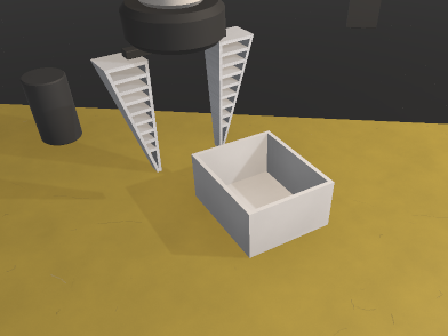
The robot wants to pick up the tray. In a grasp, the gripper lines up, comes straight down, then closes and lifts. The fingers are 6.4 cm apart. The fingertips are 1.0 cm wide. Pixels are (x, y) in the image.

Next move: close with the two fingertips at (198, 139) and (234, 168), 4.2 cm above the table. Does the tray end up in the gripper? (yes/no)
yes
